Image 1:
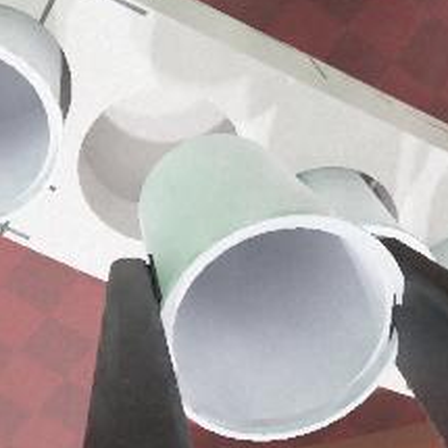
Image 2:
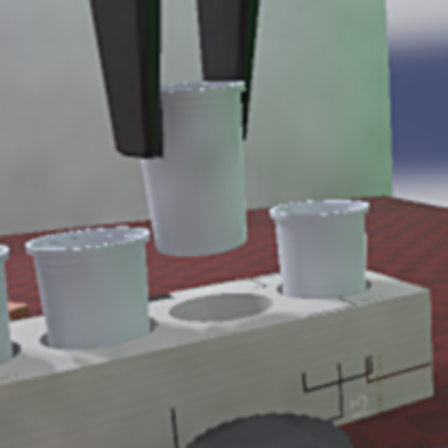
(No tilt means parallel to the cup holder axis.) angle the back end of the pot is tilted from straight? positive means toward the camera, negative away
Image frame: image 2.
+6°
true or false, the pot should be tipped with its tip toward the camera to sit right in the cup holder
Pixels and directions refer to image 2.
true
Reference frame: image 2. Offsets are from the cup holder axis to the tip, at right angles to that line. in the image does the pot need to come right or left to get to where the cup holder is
right
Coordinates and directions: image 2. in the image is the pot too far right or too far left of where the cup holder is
too far left
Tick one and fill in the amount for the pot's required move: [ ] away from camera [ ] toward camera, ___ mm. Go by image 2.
Away from camera, 7.7 mm
